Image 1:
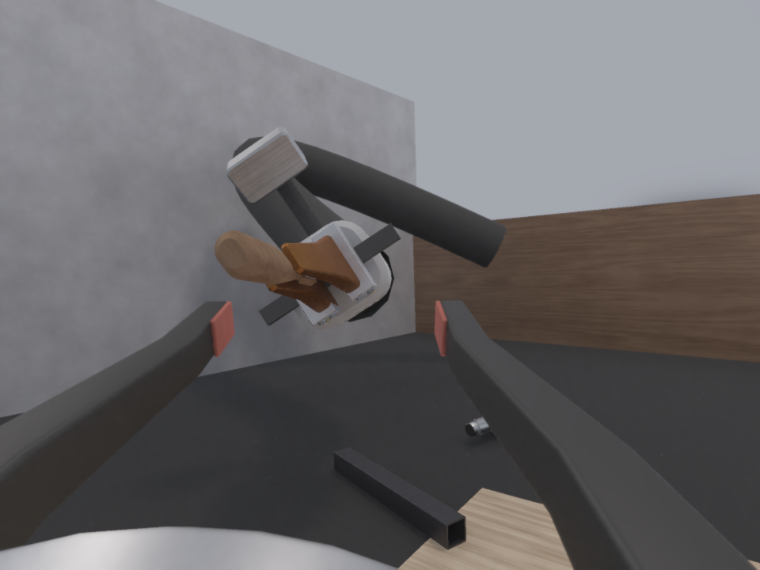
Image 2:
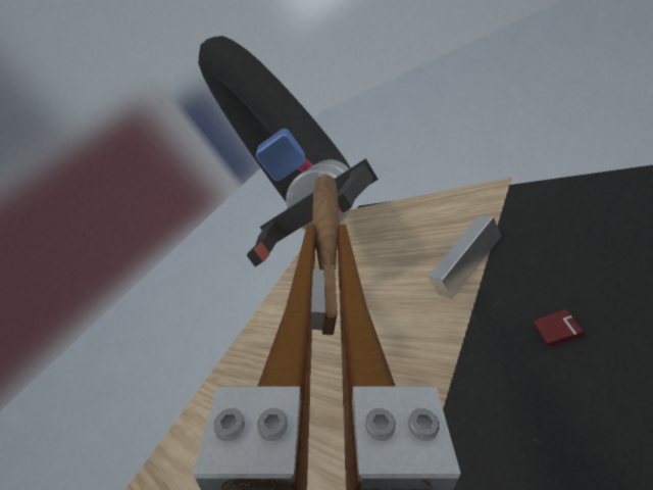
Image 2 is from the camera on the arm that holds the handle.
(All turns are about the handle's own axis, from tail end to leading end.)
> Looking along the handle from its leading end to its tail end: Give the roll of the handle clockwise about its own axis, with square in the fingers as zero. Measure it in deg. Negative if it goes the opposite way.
-6
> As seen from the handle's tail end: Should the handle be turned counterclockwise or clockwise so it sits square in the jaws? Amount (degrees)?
6 deg counterclockwise
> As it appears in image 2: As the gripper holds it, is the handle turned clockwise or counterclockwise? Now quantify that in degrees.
6 deg clockwise
